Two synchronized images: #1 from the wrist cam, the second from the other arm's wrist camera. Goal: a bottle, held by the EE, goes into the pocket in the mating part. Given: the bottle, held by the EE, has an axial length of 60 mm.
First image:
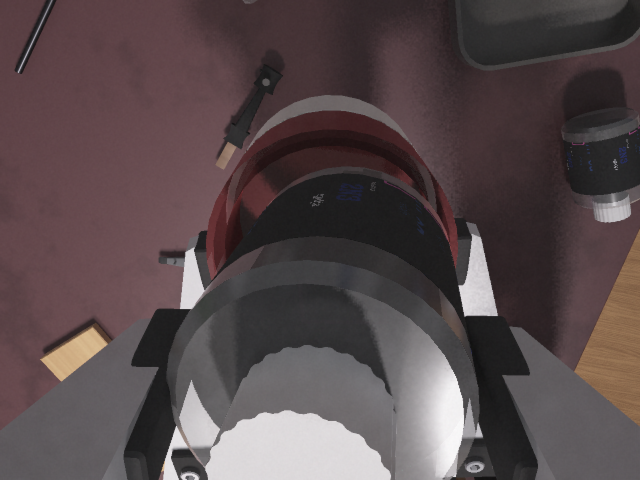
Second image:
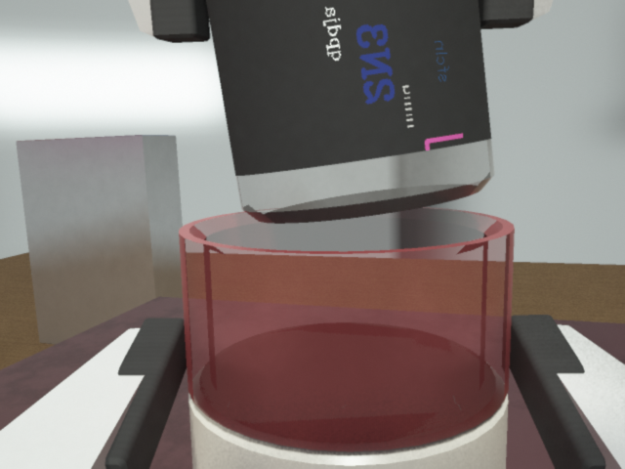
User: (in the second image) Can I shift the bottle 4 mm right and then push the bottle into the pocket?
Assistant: No. That move goes the wrong way. Swing the bottle's back end 7.2 degrees right, pivoting on its leading end. Move the bottle 4 mm left. Then push it straight in.
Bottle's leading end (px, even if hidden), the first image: [350, 260]
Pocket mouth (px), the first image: [331, 255]
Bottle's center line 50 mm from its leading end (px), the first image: [312, 424]
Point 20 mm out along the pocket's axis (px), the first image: [332, 299]
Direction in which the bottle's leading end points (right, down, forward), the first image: [0.14, -0.36, 0.92]
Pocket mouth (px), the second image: [343, 222]
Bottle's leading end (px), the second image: [366, 201]
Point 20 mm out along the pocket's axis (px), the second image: [341, 95]
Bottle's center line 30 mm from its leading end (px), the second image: [340, 6]
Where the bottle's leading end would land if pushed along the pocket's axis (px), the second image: [366, 222]
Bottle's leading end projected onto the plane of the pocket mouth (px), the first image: [349, 254]
